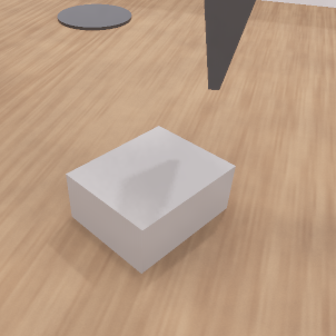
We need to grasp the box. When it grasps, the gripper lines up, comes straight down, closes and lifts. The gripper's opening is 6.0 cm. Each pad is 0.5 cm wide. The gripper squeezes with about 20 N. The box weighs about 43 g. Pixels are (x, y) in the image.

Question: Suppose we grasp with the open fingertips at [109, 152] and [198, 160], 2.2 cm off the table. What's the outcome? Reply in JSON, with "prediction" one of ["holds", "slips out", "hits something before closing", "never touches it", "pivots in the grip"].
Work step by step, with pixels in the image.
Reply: Way in: a finger hits the box at [200, 147].
Answer: {"prediction": "hits something before closing"}
